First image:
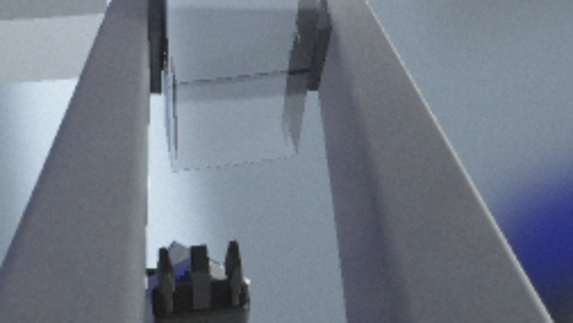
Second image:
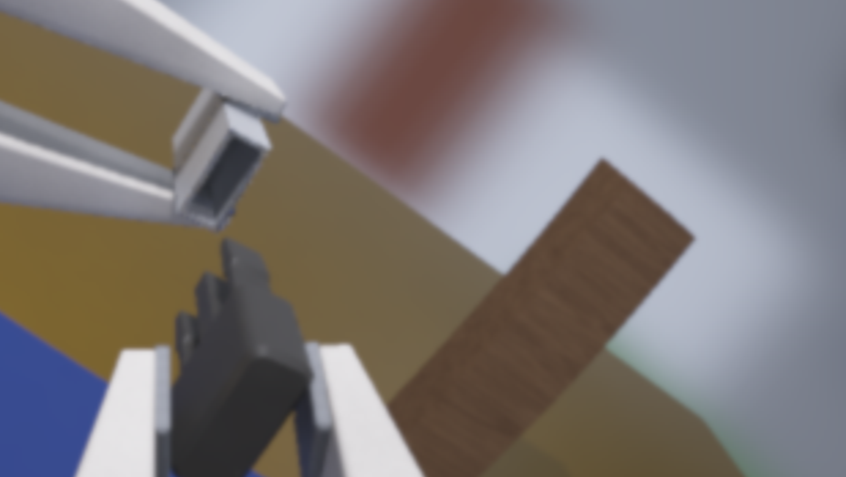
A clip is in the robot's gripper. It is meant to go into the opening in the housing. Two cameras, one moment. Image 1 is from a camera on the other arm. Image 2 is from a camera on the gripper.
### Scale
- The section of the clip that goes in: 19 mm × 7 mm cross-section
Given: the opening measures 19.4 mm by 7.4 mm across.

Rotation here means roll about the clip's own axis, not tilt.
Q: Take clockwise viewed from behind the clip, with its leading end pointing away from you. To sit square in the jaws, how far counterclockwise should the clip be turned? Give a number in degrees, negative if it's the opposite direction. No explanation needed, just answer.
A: 29
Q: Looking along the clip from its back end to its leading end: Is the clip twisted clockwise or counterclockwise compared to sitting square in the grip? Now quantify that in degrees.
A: clockwise, 29 degrees
